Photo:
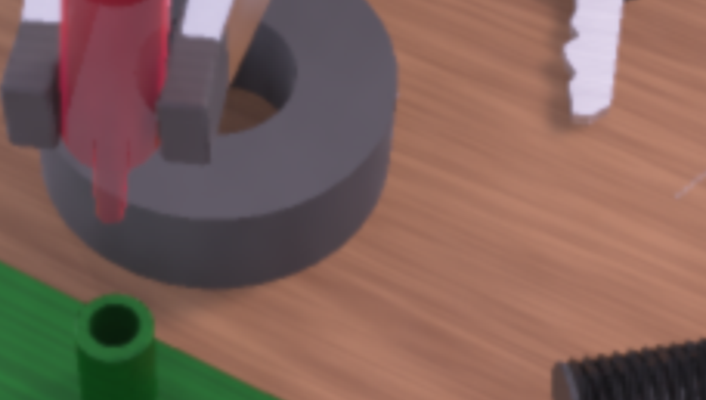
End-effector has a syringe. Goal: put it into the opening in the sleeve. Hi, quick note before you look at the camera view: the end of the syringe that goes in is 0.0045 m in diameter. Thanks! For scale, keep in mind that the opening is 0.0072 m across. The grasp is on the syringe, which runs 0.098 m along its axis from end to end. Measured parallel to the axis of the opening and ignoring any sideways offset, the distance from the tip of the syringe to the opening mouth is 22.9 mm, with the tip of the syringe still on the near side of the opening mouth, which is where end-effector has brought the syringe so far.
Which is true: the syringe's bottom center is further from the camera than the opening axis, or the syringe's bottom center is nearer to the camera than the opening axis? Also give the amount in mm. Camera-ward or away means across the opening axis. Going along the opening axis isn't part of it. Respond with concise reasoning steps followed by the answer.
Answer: Bottom at (110, 211), opening at (114, 325)
Gap along the axis ≈ 22.9 mm
Pushed straight in, it lands at (117, 311)
Its miss has a component of 13.6 px further from the camera
Scale that way ≈ 6.18 px/mm
Offset = 13.6 / 6.18 = 2.2 mm
=> further, 2.2 mm

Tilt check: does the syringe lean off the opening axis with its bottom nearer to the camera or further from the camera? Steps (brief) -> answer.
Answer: If it were straight, the syringe would be seen about 36° from end-on
It's seen about 32° from end-on
Its top leans 36 - 32 = 4° nearer to the camera, so its bottom points further from the camera
=> further

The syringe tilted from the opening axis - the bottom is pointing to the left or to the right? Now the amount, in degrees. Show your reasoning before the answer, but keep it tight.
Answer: Bottom at (110, 211)
30 mm back along its center line: (113, 72)
If it were straight, that would be at (99, 56)
The difference has a component of 13.0 px to the right
At about 8.77 px/mm, that's 13.0 / 8.77 = 1.5 mm
Its top leans asin(1.5 / 30) = 3° that way, so its bottom points to the left
=> left, 3 deg
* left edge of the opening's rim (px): (87, 327)
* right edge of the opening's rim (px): (140, 323)
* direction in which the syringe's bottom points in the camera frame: [-0.09, 0.54, 0.84]
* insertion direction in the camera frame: [-0.03, 0.60, 0.80]
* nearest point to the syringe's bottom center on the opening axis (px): (106, 225)
